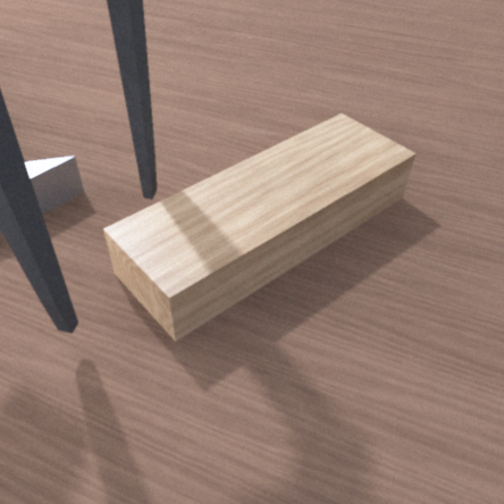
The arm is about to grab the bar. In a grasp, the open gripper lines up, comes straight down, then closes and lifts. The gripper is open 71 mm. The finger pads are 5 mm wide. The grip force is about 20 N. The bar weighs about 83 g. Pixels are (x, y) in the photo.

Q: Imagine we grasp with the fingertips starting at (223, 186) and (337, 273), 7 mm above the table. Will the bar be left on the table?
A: No
